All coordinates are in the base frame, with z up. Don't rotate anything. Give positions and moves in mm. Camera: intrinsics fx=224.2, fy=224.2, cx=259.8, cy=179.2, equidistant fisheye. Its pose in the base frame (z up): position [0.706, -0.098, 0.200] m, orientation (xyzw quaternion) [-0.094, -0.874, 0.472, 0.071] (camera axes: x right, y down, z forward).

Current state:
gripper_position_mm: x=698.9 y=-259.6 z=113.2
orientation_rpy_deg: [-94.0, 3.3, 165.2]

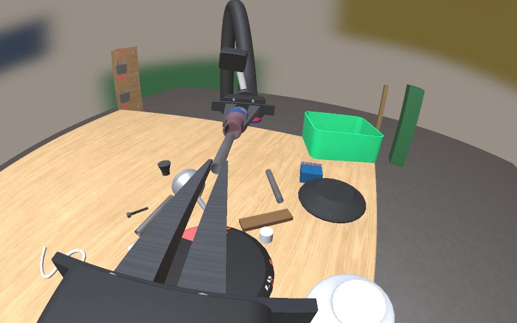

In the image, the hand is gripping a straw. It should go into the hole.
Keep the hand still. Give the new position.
x=698.9 y=-259.6 z=113.2
